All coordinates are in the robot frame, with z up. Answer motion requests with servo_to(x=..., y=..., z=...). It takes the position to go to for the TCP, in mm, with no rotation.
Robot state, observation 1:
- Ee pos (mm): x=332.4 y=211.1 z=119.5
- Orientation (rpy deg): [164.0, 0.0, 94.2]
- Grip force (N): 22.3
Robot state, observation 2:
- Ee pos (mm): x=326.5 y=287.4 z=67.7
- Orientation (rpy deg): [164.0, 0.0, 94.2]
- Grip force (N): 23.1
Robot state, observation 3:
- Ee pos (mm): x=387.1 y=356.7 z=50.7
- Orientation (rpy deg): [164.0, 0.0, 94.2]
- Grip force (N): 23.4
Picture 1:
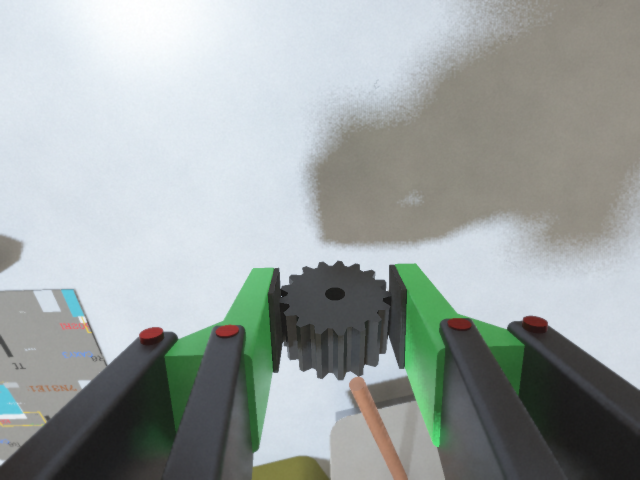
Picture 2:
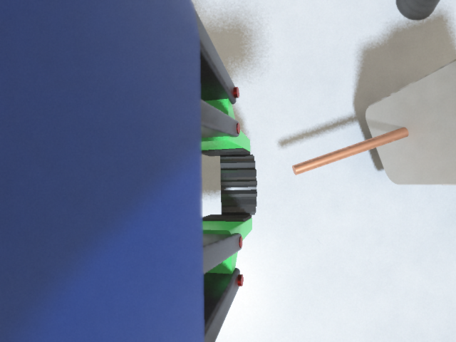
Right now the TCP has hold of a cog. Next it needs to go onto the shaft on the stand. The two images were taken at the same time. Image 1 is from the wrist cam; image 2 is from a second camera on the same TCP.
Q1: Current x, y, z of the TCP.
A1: x=387.1 y=356.7 z=50.7

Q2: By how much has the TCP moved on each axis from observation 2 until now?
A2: x=60.6 y=69.3 z=-17.0

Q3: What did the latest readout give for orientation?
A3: [164.0, 0.0, 94.2]
